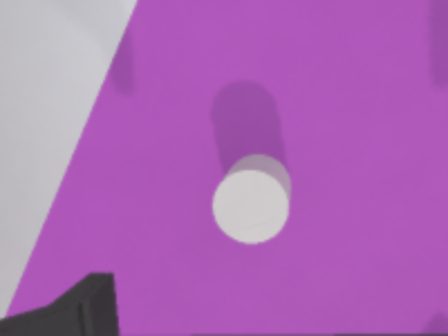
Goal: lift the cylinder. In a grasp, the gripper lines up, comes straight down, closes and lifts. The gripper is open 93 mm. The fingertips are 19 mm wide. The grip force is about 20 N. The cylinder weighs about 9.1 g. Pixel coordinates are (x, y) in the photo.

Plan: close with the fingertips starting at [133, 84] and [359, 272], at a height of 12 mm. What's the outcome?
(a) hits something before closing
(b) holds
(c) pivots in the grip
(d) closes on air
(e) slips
b
